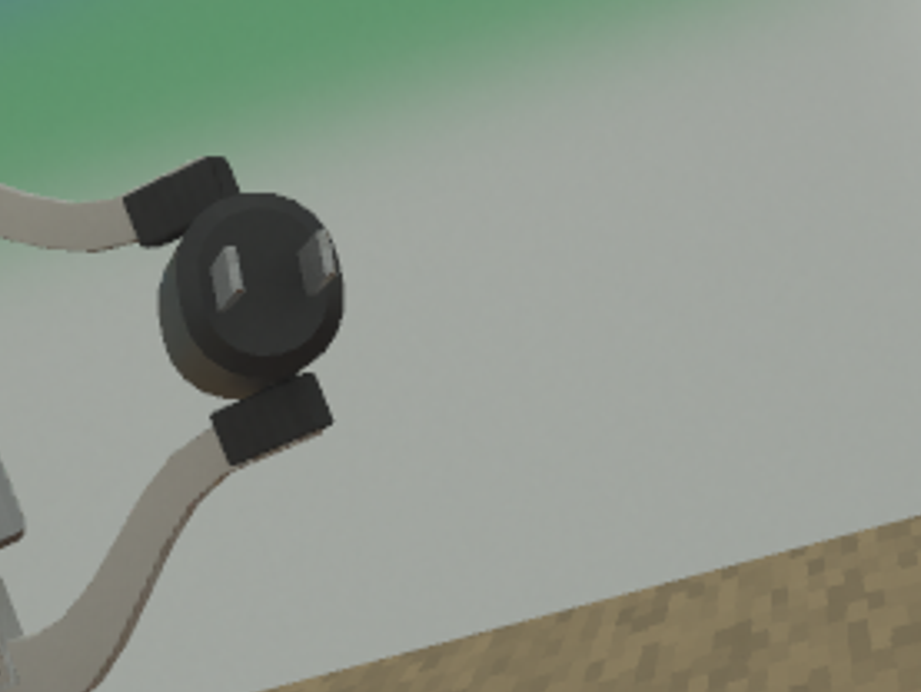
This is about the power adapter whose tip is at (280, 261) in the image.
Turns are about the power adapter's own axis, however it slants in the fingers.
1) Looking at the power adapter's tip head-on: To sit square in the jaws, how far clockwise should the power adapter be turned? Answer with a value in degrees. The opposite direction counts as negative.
-11
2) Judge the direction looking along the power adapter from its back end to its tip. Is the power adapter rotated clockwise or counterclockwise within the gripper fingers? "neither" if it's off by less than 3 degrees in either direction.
Counterclockwise
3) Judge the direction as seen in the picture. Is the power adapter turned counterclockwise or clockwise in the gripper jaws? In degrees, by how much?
Clockwise, 11 degrees
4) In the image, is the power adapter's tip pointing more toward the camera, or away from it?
Toward
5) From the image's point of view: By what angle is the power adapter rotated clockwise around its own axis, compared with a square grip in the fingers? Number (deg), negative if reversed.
11
